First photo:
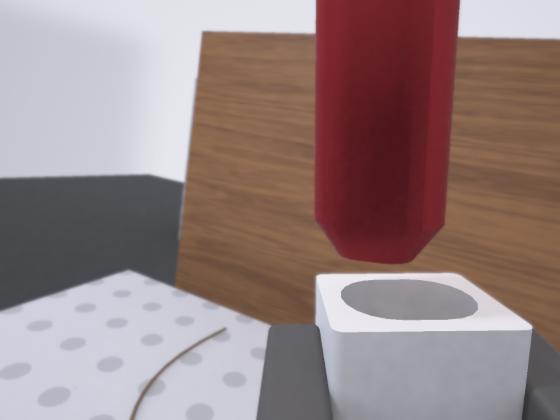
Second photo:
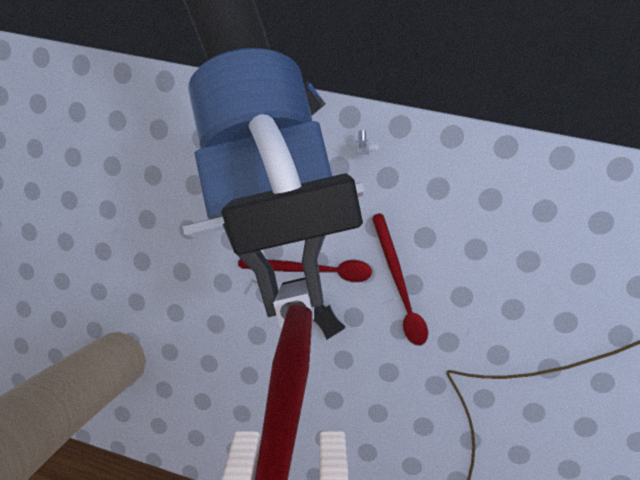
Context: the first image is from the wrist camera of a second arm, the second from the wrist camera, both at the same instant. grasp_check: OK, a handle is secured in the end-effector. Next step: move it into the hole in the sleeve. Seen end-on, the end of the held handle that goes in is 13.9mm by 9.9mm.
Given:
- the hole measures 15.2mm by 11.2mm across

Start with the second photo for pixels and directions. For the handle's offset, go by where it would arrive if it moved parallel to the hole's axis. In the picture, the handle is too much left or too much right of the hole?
Too much right

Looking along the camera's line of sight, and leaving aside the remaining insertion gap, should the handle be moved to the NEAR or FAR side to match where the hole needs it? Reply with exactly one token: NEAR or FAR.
FAR

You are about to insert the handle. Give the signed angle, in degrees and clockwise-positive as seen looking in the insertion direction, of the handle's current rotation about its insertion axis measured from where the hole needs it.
+24.6°

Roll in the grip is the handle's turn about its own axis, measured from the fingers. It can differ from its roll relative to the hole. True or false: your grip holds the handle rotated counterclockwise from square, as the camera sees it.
False

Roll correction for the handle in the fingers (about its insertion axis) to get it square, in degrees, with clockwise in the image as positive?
-11.0°
